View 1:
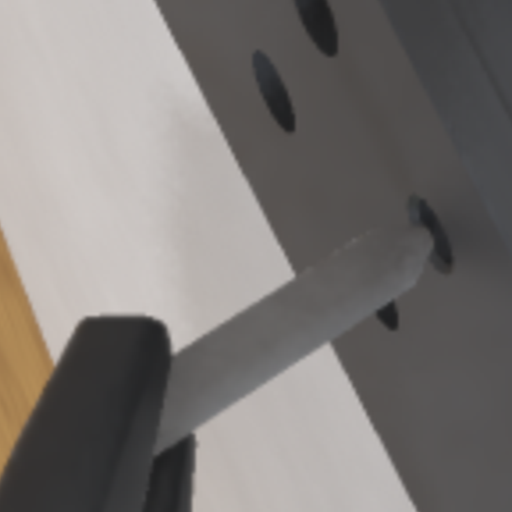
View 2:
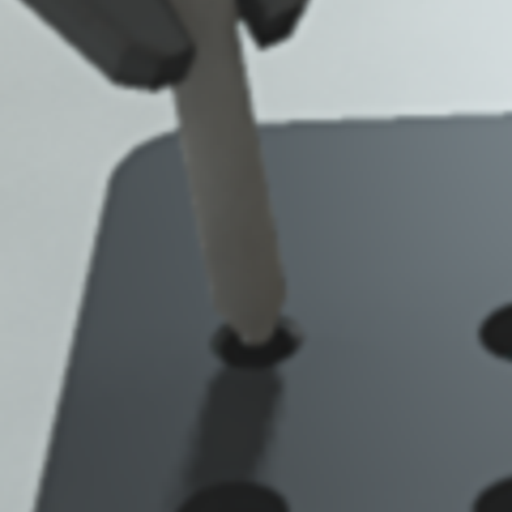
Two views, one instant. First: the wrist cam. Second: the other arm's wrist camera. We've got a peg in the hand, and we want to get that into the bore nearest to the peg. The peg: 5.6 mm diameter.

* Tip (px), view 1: (426,235)
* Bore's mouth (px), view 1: (430,235)
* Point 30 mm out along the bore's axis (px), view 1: (78,398)
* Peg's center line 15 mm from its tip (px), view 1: (274,333)
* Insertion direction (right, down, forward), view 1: [0.83, -0.41, 0.37]
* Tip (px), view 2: (257,337)
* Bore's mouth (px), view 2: (257,340)
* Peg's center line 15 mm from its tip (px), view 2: (223,155)
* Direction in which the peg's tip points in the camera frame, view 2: [0.14, 0.87, 0.47]
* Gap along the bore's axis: 0.3 mm
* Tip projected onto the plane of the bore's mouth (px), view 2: (257,341)
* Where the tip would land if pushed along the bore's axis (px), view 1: (429,234)
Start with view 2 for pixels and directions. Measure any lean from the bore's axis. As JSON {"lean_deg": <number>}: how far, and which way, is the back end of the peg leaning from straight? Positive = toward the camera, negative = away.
{"lean_deg": -8}
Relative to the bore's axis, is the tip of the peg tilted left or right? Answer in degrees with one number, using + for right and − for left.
3
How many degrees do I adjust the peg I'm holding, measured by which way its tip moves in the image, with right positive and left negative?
-3°
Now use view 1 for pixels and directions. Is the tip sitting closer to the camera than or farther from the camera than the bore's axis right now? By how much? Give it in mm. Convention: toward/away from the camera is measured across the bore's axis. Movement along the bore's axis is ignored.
0.1 mm farther
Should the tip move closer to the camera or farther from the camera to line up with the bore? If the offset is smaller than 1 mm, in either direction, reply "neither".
neither
